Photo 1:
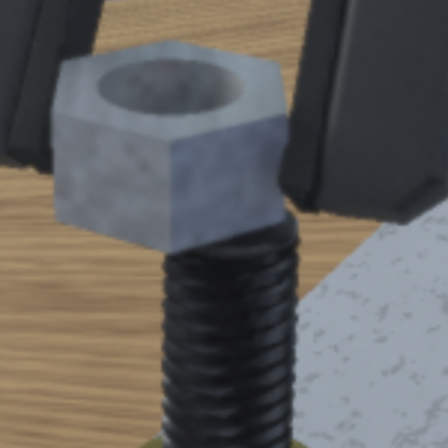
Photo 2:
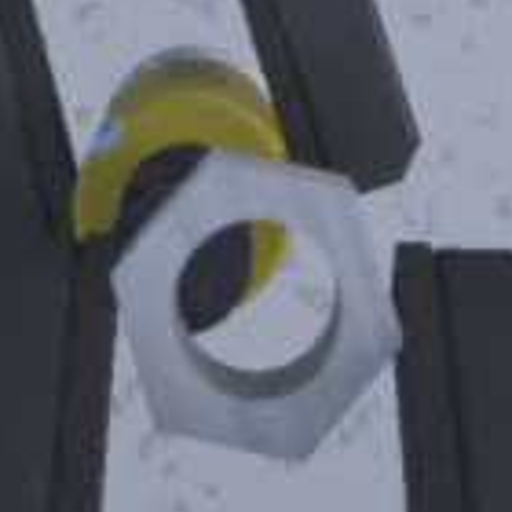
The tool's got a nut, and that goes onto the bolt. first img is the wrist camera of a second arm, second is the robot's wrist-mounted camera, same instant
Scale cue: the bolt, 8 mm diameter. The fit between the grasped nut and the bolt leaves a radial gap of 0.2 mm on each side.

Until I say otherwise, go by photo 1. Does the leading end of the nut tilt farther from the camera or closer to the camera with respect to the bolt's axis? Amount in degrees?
Farther, 2°
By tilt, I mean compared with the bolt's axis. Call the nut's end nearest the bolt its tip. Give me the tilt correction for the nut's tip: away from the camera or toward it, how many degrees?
Toward the camera, 2°
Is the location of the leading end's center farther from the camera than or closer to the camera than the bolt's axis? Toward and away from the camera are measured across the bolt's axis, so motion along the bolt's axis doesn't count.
Farther
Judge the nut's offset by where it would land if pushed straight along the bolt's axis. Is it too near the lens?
No
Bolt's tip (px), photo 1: (231, 219)
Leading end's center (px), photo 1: (170, 194)
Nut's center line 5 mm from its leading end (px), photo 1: (170, 115)
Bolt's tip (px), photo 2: (179, 261)
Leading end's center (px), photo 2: (255, 285)
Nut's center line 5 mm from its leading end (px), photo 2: (256, 302)
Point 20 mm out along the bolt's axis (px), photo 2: (169, 357)
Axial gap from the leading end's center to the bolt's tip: 0.4 mm
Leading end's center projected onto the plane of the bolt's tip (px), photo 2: (255, 283)
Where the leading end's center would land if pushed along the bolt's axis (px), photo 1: (170, 201)
